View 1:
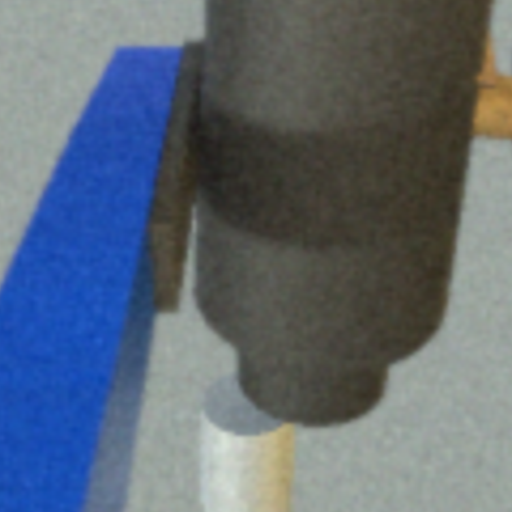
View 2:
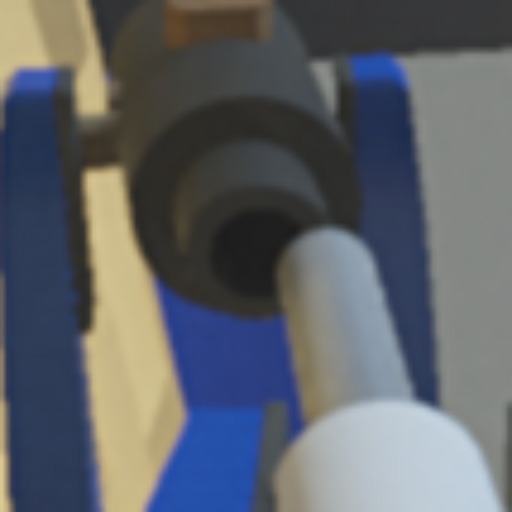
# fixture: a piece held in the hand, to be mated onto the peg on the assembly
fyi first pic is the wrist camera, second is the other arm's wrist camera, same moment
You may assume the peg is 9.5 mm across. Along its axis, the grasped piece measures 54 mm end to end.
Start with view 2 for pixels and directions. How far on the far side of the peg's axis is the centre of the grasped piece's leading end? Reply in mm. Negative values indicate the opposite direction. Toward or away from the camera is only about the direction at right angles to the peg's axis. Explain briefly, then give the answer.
View 2: leading end at x=259, y=253, peg at x=325, y=274
View 1: leading end at x=311, y=376, peg at x=248, y=403
Let g be the gap along the axis, d the offset away from view 2's camera, and s the offset to the right in view 2
s ≈ -6.0 mm
In view 2 it looks 3.5 mm out along the axis: 0.44 g - 0.9 d - 0.04 s = 3.5
In view 1 it looks 2.7 mm out along the axis: 0.73 g - 0.67 d + 0.14 s = 2.7
Solving: g = 2.8 mm, d = -2.3 mm
Answer: -2.3
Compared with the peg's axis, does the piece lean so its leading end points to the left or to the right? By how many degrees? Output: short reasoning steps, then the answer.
Leading end at x=259, y=253
50 mm back along its center line: x=211, y=87
If it were straight, that would be at x=231, y=86
The difference has a component of 19.5 px to the left
At about 8.06 px/mm, that's 19.5 / 8.06 = 2.4 mm
Its tail end leans asin(2.4 / 50) = 3° that way, so its leading end points to the right
Answer: Right, 3 degrees
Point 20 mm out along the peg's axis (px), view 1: x=249, y=247
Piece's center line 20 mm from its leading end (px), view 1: x=327, y=218
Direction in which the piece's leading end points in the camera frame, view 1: [-0.07, 0.85, 0.52]
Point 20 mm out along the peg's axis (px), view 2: x=306, y=195
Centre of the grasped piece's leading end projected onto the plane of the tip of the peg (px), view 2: x=261, y=265
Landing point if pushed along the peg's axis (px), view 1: x=311, y=396
